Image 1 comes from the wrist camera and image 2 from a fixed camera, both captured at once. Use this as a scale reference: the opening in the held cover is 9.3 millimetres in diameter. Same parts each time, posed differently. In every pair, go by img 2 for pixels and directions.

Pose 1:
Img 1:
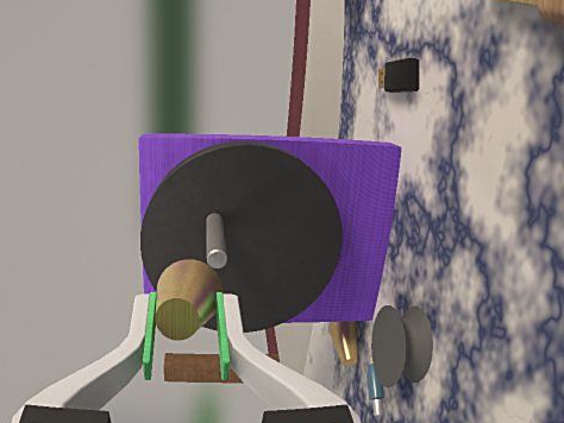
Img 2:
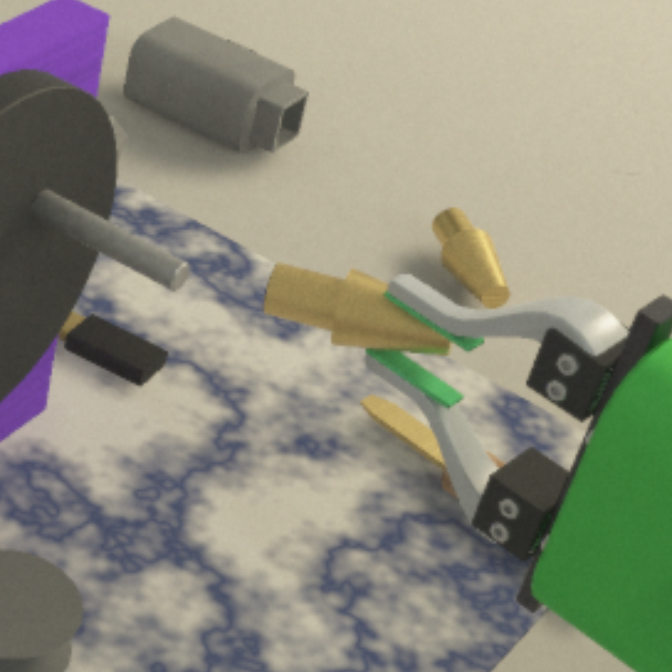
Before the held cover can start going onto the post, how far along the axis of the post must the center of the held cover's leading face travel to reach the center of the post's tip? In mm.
25.0 mm

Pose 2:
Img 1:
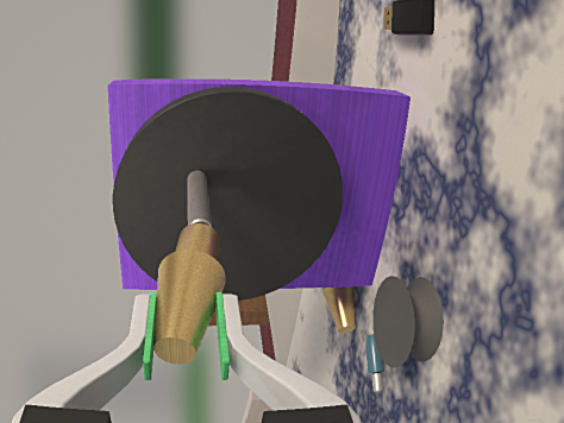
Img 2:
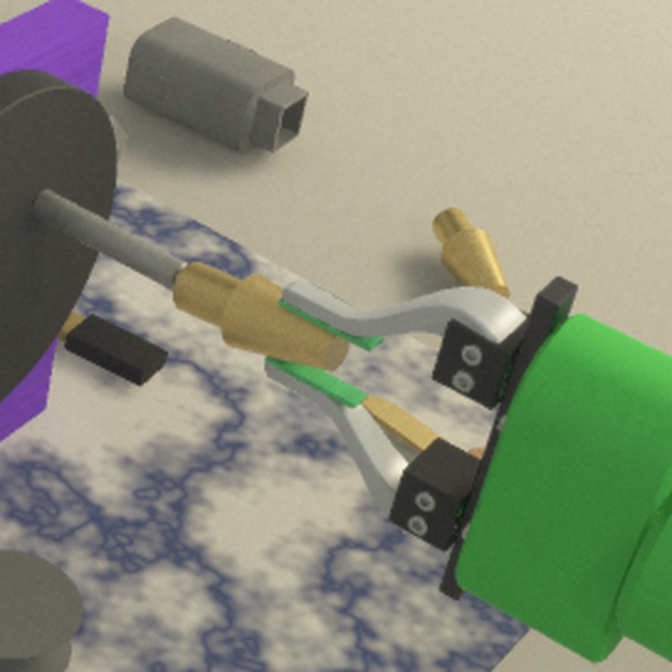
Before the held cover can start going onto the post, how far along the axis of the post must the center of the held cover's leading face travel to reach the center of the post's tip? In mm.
3.6 mm

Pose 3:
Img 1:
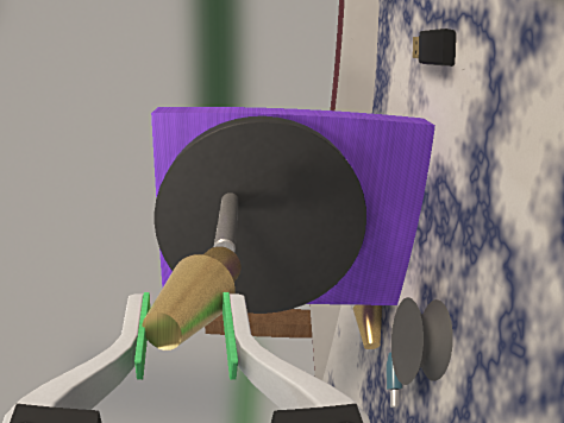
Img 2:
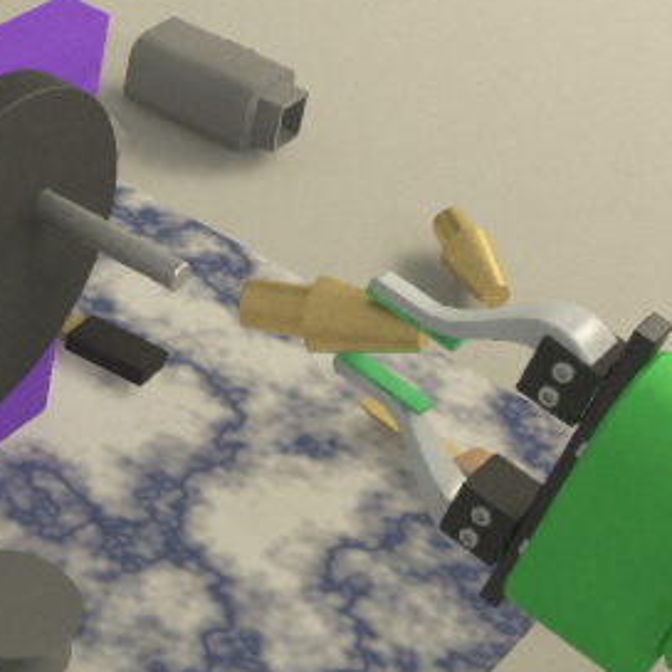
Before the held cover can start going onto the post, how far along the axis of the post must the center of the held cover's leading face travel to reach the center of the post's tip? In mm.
18.8 mm

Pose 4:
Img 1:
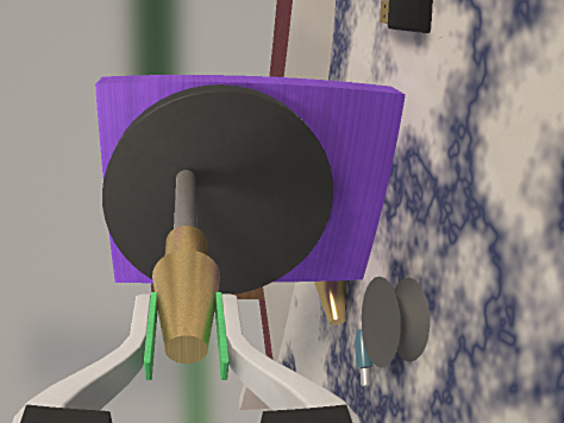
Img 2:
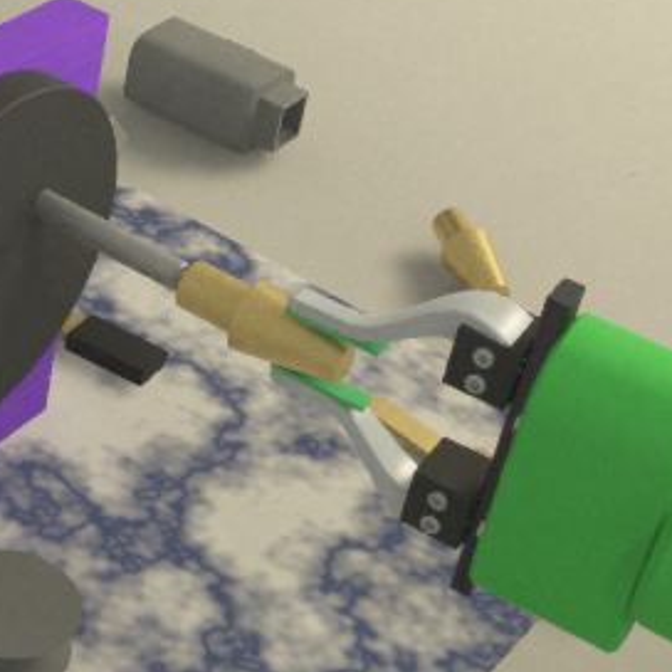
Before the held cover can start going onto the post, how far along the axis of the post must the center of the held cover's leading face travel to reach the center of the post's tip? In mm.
2.8 mm

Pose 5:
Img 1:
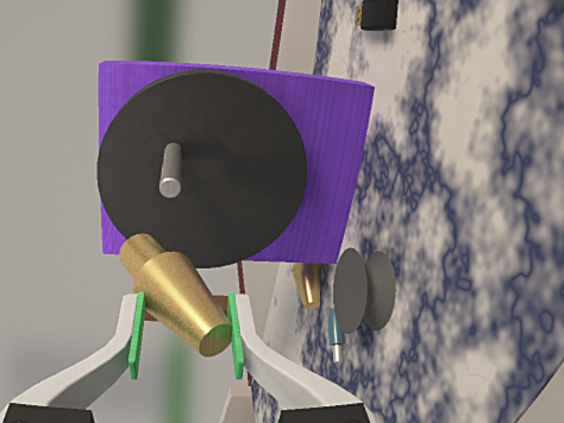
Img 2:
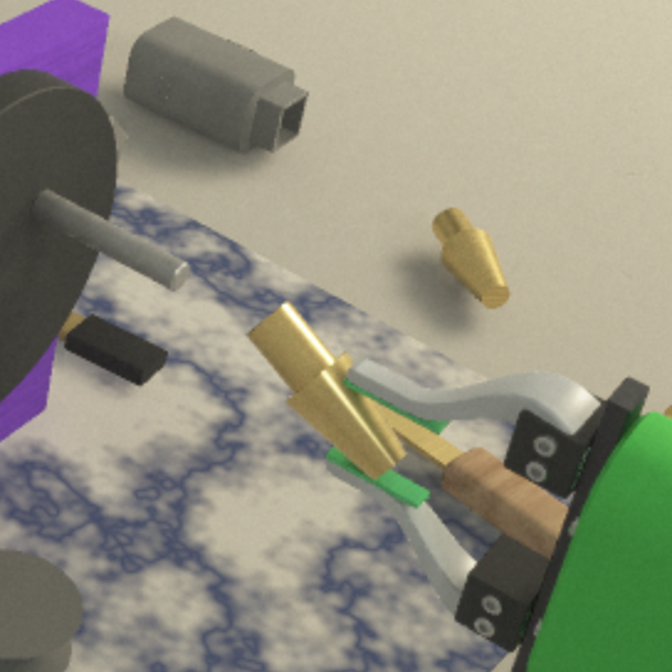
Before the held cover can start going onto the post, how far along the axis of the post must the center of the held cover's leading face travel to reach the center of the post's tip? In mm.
32.0 mm
